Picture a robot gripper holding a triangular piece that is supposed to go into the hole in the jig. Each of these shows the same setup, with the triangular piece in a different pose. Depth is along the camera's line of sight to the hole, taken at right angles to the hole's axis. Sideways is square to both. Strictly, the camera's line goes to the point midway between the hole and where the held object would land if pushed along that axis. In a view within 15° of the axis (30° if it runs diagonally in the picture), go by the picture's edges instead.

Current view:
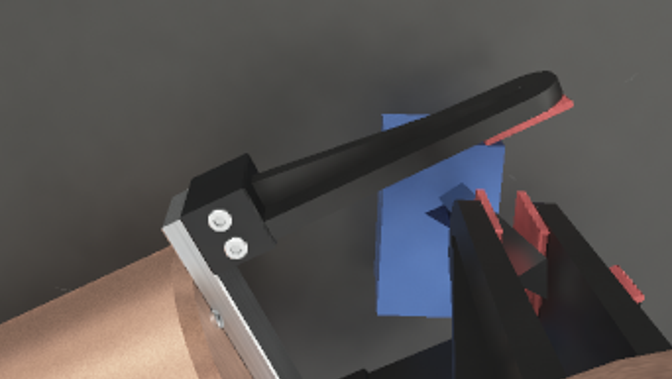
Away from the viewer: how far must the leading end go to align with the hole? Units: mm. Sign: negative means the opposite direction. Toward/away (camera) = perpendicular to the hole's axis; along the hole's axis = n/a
4.9

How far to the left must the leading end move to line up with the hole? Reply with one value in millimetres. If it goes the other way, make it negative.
4.0

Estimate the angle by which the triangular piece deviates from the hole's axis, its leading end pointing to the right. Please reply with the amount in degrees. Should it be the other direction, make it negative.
-6

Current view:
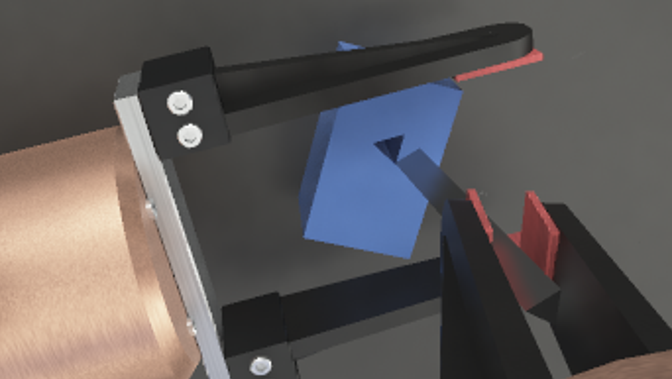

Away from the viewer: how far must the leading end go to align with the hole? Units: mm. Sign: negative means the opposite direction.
-2.4

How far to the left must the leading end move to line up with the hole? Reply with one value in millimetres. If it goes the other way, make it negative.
2.8

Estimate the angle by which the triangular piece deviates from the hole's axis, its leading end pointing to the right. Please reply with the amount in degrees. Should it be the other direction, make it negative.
-7

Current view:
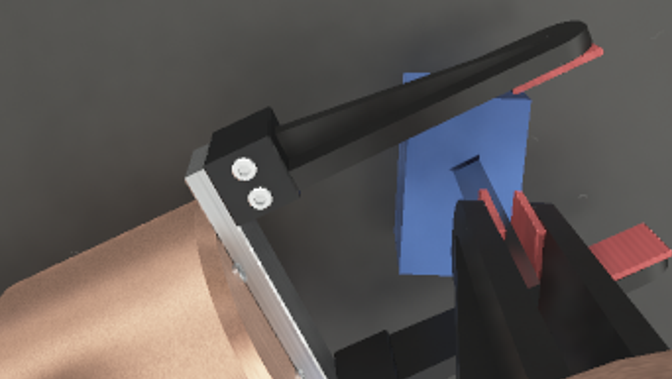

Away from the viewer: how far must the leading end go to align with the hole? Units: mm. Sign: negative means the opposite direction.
0.0

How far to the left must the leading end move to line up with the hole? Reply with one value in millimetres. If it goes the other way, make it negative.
0.0

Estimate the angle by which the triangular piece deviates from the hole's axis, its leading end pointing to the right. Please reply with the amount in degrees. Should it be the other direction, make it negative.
0

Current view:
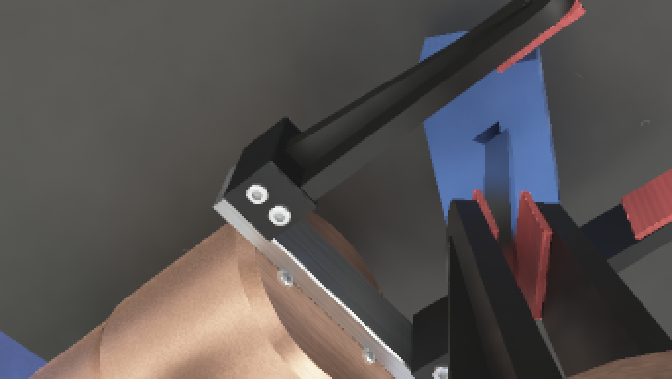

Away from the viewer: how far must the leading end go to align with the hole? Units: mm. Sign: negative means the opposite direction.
0.5

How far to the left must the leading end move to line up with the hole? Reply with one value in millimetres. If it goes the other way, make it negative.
2.7

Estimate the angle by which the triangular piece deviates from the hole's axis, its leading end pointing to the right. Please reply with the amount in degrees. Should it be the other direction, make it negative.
-2

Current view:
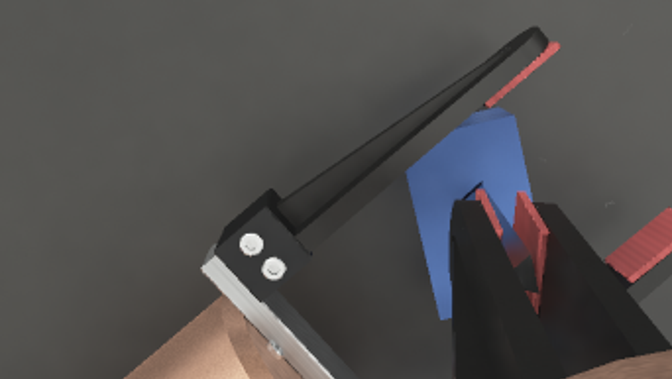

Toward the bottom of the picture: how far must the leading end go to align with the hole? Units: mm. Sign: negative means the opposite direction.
0.2

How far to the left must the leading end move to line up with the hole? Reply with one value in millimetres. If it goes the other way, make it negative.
0.0

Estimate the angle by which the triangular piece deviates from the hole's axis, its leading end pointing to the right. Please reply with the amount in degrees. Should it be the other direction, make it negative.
0

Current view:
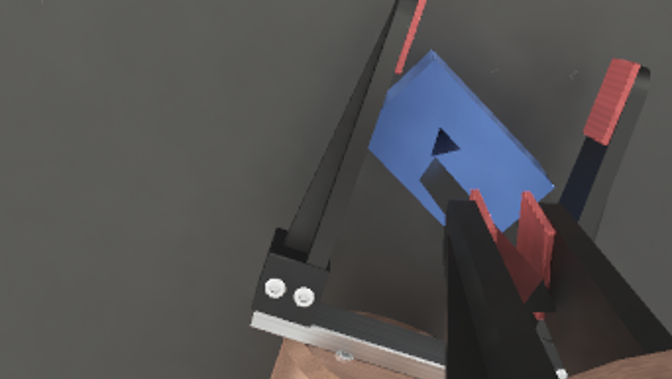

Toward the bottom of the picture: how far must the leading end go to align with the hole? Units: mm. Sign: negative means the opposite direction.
-2.9

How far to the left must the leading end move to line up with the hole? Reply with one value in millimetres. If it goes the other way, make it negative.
-3.4

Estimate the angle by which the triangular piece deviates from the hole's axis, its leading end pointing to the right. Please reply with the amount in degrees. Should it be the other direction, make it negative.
-13

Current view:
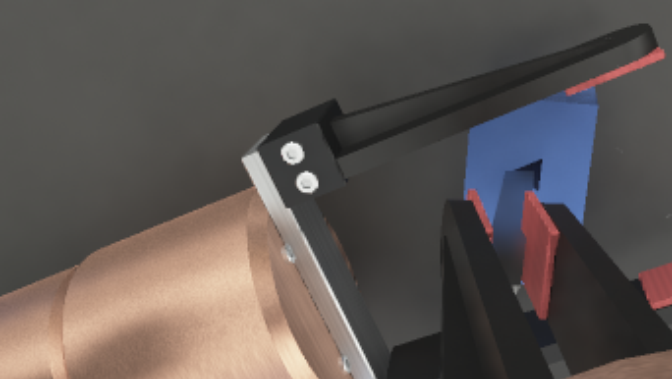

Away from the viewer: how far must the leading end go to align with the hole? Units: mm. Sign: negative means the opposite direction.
-1.7

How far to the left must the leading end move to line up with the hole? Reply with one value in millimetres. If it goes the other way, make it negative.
-2.3

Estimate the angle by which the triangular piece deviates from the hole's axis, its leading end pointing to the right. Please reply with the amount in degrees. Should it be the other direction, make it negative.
0

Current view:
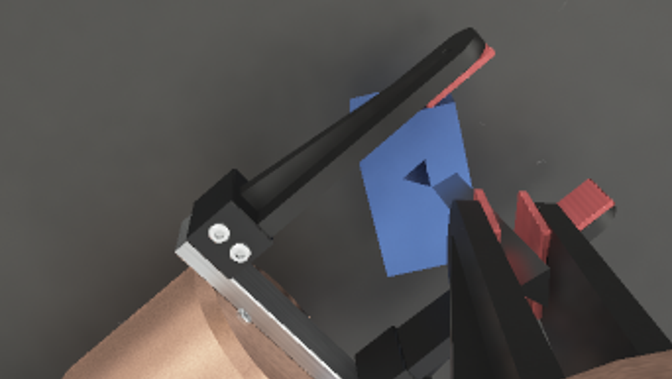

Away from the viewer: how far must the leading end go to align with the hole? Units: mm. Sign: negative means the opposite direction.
5.3

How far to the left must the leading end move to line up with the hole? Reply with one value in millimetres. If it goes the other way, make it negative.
6.8

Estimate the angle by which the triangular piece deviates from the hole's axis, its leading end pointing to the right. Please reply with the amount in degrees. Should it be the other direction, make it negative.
-7
